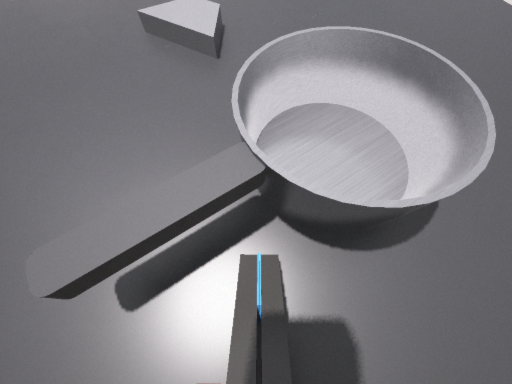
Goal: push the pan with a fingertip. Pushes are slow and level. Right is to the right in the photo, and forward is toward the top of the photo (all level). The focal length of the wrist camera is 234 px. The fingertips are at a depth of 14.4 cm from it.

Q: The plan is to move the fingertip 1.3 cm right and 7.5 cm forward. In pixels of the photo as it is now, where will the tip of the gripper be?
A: [276, 162]

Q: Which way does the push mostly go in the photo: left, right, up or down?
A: up

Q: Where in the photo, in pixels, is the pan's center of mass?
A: [330, 143]

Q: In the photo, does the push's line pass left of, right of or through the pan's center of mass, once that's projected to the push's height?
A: Left of it

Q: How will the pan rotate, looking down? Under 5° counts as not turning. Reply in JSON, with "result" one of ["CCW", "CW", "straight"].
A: {"result": "CW"}
